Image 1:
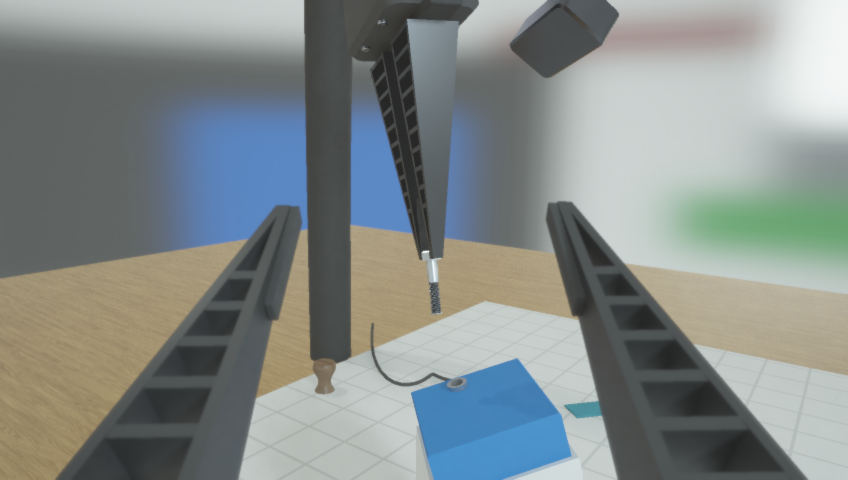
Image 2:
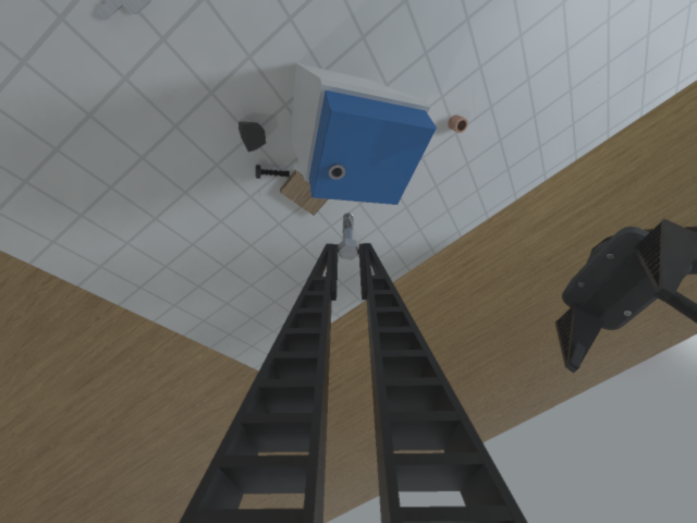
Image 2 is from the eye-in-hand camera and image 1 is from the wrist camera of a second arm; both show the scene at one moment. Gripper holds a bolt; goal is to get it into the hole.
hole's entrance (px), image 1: [456, 382]
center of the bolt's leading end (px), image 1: [436, 313]
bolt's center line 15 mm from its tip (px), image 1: [433, 285]
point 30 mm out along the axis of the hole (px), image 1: [442, 332]
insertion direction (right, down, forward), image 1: [0.27, 0.94, 0.21]
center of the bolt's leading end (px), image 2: [348, 216]
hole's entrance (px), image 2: [337, 172]
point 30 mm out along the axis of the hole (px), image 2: [344, 203]
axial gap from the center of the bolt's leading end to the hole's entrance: 40.8 mm
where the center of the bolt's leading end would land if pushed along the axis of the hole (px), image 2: [337, 172]
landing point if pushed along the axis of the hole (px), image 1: [456, 382]
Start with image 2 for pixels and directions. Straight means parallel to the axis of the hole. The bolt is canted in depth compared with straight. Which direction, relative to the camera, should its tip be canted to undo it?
Toward the camera
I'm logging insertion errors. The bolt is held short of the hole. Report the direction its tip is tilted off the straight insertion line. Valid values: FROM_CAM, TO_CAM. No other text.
FROM_CAM
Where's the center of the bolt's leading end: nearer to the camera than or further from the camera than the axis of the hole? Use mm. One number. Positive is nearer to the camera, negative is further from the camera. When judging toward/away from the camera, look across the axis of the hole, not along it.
-0.2
